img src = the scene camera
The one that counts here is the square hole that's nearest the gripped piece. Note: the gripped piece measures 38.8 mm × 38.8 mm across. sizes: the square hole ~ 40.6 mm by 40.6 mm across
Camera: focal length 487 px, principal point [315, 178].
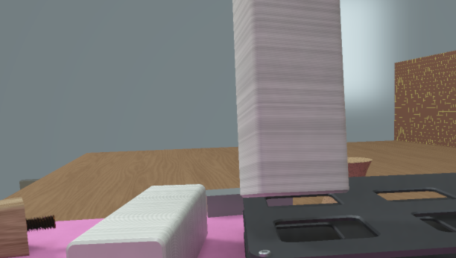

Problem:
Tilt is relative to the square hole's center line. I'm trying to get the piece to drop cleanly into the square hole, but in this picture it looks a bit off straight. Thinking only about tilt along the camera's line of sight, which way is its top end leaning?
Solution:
Away from the camera

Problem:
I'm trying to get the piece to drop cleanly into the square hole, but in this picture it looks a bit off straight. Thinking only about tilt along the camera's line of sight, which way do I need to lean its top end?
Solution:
Toward the camera

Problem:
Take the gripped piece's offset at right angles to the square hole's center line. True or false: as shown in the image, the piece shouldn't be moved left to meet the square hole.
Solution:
True

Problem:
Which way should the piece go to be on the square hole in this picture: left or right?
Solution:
right
